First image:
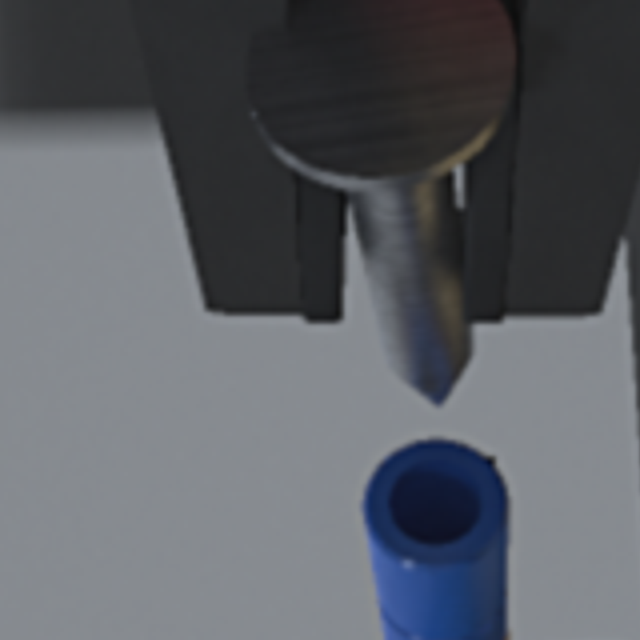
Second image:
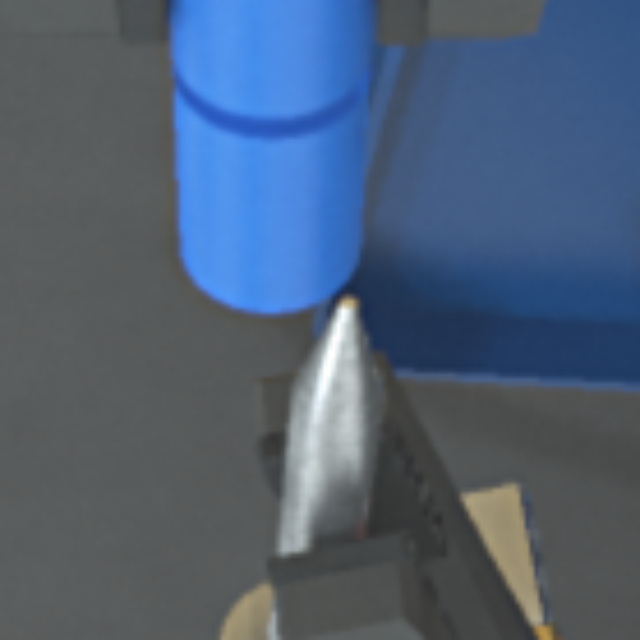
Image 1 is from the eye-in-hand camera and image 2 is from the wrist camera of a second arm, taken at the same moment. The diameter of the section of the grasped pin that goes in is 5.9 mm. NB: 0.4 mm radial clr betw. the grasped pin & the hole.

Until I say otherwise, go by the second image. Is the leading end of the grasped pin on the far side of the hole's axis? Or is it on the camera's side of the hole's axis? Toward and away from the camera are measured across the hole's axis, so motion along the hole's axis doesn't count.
far side
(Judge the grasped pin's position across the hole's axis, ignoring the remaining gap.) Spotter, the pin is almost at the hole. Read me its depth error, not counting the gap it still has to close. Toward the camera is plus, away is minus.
-1.0 mm
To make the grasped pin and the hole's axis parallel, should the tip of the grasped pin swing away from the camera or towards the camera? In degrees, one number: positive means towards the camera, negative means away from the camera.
3
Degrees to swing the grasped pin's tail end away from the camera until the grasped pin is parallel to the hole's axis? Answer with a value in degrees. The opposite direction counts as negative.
3
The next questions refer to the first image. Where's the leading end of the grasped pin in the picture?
[438, 401]
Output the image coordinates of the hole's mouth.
[435, 502]
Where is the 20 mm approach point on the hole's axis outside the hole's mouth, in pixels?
[425, 367]
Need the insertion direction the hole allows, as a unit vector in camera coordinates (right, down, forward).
[0.08, 0.40, 0.91]
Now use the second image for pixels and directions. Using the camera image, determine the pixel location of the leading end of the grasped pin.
[348, 303]
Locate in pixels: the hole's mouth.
[270, 246]
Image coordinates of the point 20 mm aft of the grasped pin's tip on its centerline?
[325, 500]
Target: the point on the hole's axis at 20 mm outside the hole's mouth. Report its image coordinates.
[269, 445]
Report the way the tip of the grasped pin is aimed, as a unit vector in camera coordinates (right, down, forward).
[0.03, -0.69, -0.72]
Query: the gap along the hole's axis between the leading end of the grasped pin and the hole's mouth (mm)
6.2 mm
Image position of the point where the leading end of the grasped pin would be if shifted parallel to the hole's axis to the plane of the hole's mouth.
[352, 236]
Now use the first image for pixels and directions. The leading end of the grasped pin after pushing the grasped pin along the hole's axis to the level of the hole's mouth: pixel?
[441, 440]
